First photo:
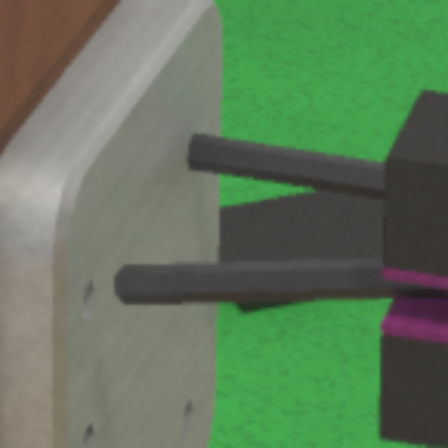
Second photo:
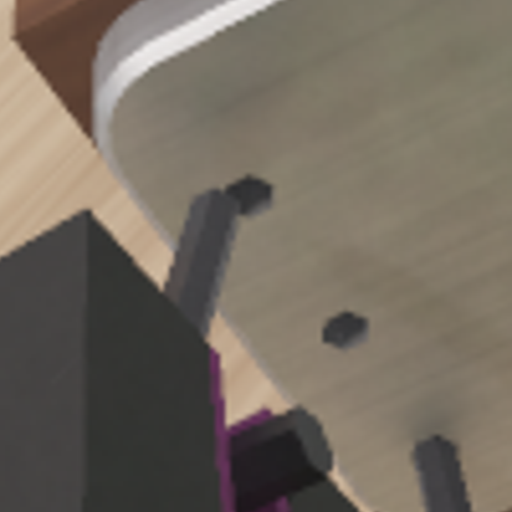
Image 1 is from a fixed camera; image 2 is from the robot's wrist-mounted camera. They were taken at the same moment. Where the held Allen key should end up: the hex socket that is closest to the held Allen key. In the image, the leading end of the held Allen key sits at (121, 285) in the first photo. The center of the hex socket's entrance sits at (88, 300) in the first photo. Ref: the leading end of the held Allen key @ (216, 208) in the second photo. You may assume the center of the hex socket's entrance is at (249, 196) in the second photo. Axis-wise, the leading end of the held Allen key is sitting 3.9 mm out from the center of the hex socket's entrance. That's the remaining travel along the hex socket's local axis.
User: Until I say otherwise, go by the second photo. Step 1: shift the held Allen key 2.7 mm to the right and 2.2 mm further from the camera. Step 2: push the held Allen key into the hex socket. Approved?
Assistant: Not yet. Swing the held Allen key's rear end 11° to the right and 10° further from the camera, pivoting on its tip. Roll it 4° clockwise, as seen from its rear end. Then make that move, and guide it straight in.
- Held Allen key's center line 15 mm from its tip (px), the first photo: (258, 281)
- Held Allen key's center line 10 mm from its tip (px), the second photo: (195, 276)
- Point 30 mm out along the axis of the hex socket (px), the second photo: (286, 488)
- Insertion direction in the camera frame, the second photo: [0.00, -0.45, 0.89]
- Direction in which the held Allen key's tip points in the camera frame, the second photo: [0.21, -0.30, 0.93]
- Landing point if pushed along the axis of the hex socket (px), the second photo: (213, 178)
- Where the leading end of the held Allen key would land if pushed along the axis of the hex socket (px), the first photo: (84, 279)
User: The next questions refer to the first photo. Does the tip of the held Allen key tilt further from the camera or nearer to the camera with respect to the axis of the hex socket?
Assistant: Further
